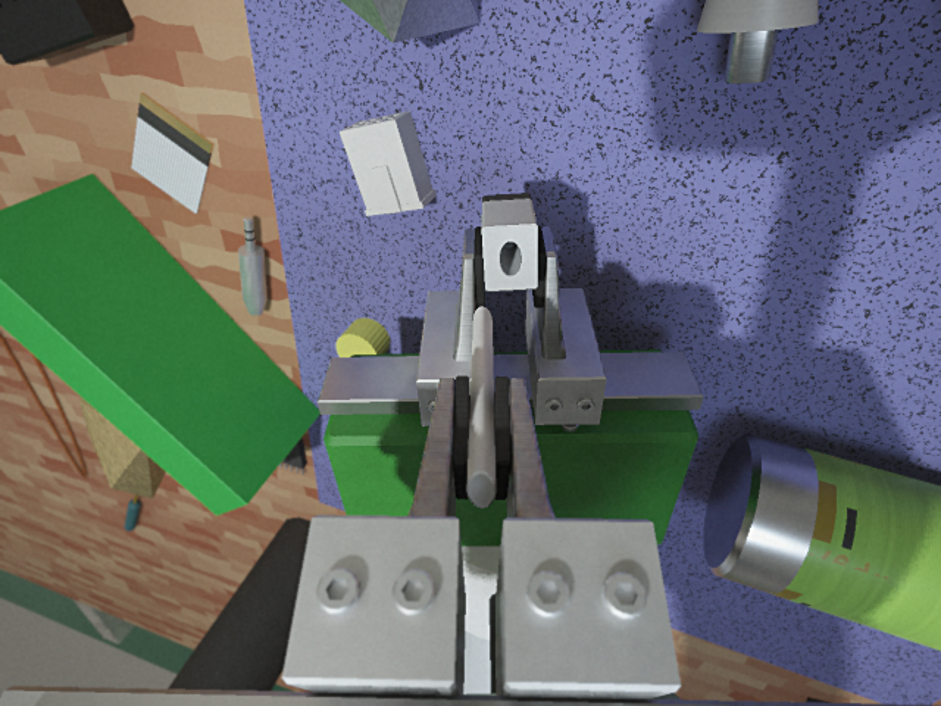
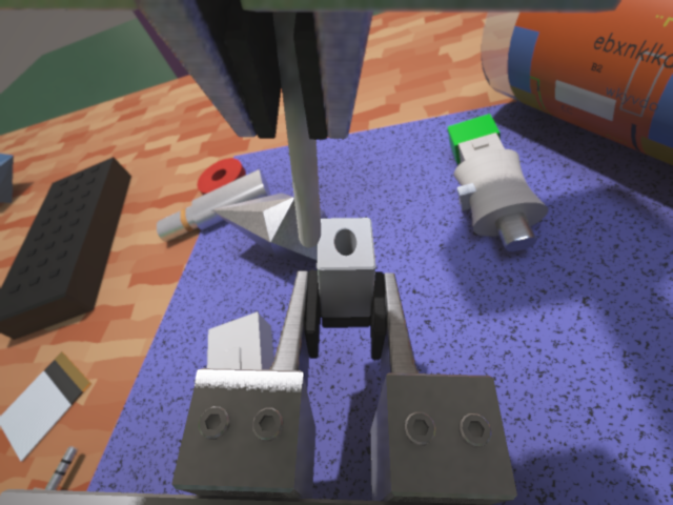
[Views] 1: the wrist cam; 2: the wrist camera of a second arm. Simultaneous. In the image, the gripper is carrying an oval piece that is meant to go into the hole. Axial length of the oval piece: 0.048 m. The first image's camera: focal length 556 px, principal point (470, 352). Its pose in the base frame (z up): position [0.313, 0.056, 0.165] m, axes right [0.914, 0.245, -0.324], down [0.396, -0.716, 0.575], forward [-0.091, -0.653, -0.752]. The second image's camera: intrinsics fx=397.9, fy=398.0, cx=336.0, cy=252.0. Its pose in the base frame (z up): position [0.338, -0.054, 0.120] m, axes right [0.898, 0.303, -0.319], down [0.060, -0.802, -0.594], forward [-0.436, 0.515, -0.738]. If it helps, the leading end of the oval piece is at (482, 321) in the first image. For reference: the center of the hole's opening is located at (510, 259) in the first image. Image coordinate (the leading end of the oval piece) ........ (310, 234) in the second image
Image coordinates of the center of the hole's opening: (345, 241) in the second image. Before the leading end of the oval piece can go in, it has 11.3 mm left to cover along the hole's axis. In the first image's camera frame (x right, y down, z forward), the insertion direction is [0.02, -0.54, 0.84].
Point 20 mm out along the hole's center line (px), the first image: (514, 301)
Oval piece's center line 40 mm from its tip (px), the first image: (481, 449)
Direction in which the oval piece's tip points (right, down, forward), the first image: [0.02, -0.54, 0.84]
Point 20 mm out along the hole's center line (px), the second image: (346, 164)
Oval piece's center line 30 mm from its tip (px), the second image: (295, 64)
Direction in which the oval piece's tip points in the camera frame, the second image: [0.01, 0.67, 0.74]
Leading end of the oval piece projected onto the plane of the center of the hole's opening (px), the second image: (313, 273)
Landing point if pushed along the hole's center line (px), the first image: (482, 297)
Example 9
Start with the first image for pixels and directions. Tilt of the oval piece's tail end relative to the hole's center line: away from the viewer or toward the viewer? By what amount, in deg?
0°
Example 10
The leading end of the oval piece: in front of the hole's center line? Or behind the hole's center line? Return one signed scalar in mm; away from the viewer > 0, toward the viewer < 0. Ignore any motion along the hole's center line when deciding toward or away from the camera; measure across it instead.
+9.0
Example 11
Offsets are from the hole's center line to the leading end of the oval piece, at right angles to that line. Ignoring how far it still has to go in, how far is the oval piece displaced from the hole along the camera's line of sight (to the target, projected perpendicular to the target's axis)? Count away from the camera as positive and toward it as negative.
+9.0 mm
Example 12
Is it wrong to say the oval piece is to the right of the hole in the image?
Yes
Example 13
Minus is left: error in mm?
-6.7 mm
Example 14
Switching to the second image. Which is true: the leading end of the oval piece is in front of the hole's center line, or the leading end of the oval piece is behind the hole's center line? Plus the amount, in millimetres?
In front, 8.8 mm
